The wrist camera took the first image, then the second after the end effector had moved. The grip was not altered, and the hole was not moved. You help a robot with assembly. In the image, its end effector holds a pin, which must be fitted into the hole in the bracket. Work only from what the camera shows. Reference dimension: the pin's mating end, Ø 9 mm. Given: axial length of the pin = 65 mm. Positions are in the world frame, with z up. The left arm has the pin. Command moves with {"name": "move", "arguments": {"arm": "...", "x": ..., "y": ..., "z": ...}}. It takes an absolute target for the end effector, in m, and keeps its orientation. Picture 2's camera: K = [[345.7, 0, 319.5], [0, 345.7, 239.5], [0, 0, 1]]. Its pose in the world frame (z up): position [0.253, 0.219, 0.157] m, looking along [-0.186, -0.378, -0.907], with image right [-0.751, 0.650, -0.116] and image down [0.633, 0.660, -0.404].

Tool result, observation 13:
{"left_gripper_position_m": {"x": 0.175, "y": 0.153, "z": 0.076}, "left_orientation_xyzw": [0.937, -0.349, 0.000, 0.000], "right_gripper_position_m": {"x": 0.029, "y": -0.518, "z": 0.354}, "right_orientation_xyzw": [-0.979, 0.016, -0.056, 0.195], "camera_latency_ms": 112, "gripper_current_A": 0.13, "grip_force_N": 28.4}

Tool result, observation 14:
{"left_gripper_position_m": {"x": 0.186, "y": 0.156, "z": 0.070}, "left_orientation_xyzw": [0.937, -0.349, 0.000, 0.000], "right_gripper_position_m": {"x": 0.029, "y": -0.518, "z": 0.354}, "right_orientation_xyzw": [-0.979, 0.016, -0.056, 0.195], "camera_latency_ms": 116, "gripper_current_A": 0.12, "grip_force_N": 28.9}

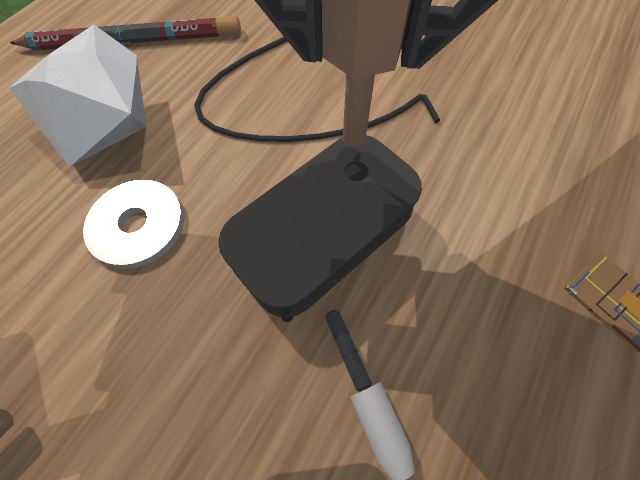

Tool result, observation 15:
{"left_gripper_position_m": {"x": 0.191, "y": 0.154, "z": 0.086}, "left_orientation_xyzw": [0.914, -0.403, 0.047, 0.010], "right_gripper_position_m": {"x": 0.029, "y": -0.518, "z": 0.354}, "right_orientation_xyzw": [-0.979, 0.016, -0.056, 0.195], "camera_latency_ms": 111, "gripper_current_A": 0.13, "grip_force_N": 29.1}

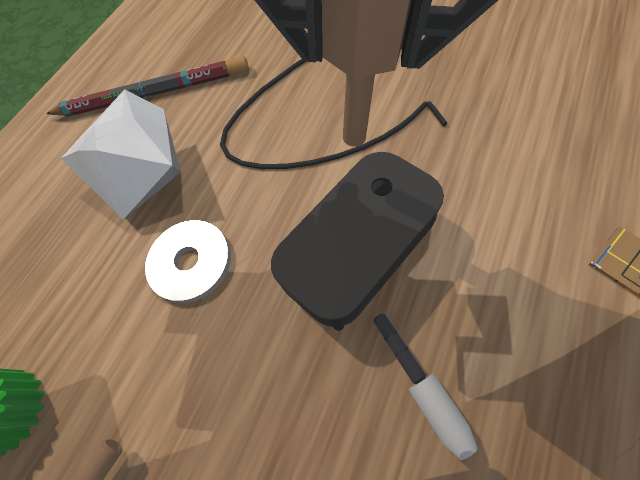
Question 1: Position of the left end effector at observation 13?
{"x": 0.175, "y": 0.153, "z": 0.076}
